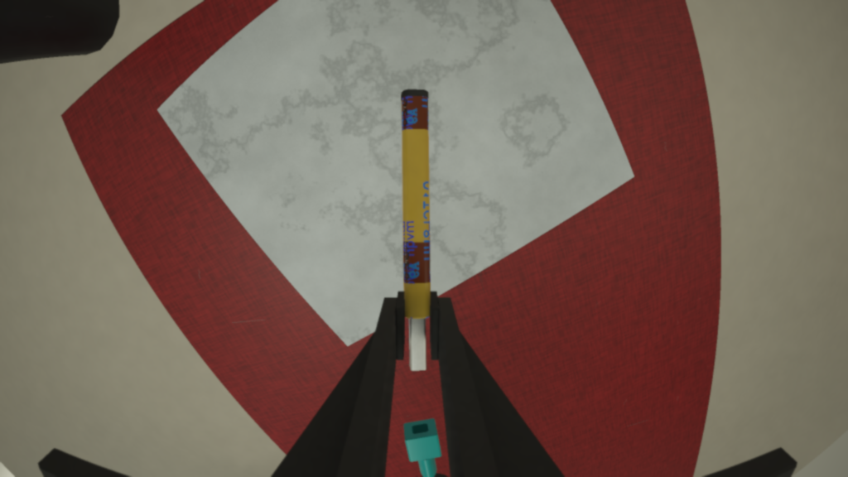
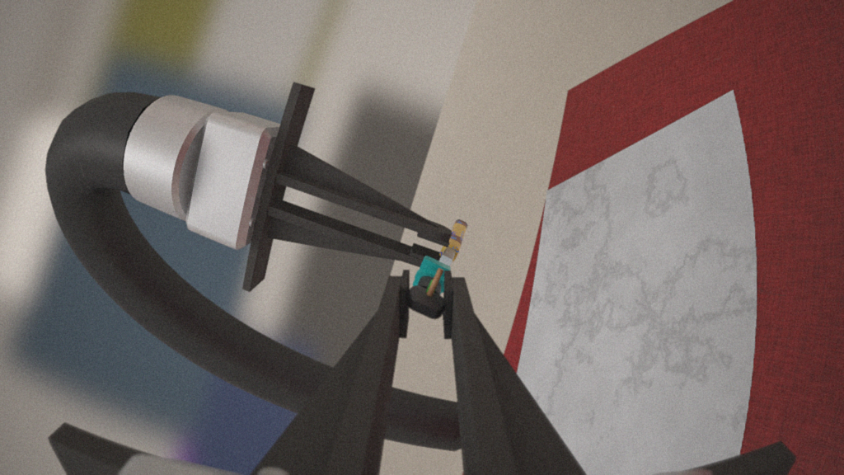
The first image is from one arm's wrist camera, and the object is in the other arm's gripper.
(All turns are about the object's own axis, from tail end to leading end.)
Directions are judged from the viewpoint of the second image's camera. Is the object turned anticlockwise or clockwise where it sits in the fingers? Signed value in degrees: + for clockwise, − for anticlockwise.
+23.0
